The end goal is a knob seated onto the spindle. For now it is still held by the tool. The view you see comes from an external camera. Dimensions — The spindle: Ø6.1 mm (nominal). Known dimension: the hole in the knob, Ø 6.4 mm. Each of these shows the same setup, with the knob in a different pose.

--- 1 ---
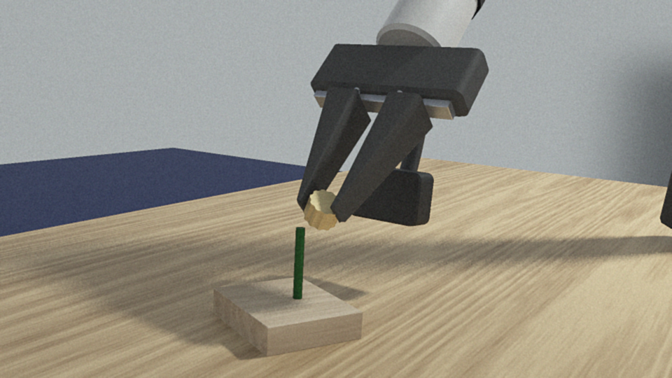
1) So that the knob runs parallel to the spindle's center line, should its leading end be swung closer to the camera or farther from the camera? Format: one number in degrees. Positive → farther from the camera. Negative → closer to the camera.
-31.8

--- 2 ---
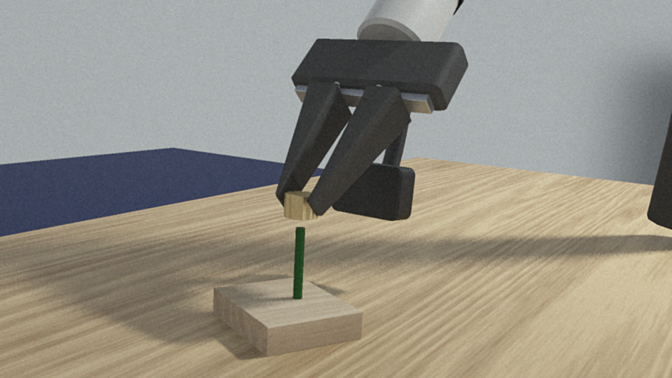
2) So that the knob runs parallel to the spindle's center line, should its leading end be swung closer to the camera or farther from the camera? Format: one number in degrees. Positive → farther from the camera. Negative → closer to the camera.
0.0

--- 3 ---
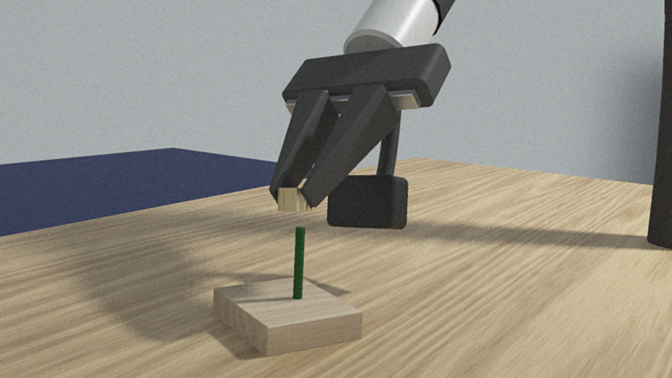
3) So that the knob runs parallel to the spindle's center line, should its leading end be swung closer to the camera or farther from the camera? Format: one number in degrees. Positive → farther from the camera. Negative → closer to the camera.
9.8

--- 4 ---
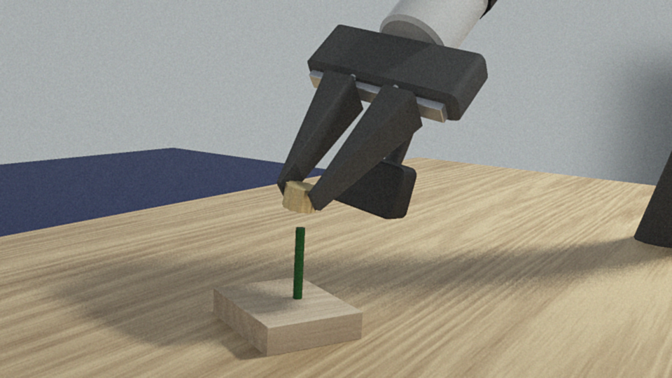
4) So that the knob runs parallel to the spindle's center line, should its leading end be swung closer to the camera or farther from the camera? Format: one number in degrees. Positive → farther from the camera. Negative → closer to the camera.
-4.0

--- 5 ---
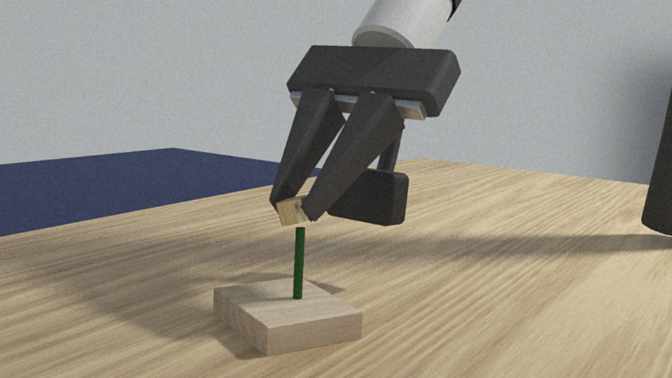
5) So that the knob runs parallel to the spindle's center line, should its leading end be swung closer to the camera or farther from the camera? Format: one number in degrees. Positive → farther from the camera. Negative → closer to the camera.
4.3
